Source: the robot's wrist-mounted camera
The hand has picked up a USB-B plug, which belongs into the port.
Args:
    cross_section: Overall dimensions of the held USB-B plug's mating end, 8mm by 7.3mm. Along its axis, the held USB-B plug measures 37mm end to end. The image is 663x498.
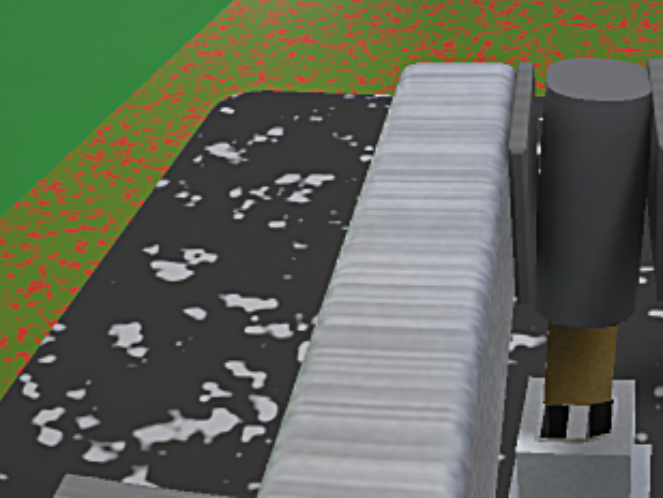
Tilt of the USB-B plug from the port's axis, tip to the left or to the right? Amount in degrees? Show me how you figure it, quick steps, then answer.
Tip at x=577, y=387
30 mm back along its center line: x=594, y=146
If it were straight, that would be at x=571, y=163
The difference has a component of 23.9 px to the right
At about 9.96 px/mm, that's 23.9 / 9.96 = 2.4 mm
Its top leans asin(2.4 / 30) = 5° that way, so its tip points to the left
Answer: left, 5 deg
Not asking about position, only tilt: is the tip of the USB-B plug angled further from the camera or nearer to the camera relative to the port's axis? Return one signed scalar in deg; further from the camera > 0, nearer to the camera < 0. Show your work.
Tip at x=577, y=387
30 mm back along its center line: x=594, y=146
If it were straight, that would be at x=571, y=163
The difference has a component of 18.9 px further from the camera
At about 4.82 px/mm, that's 18.9 / 4.82 = 3.9 mm
Its top leans asin(3.9 / 30) = 7° that way, so its tip points nearer to the camera
Answer: -7
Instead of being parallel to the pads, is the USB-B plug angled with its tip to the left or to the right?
left
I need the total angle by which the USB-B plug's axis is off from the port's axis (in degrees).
9 deg
